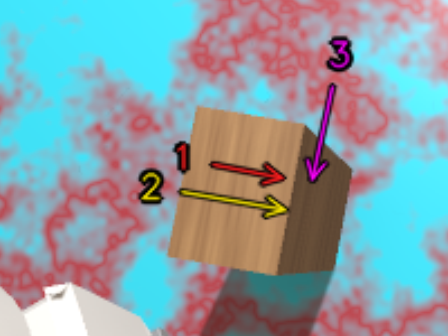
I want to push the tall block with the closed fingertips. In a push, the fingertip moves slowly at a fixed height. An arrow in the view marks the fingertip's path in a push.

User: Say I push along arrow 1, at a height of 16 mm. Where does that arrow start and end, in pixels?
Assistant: From (212, 164) to (281, 177)

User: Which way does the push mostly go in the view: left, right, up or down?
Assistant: right

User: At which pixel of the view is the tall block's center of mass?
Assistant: (279, 204)

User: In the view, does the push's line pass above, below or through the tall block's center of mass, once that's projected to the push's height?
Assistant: Above it

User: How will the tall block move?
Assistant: It slides, and turns clockwise by about 20° (seen from above).
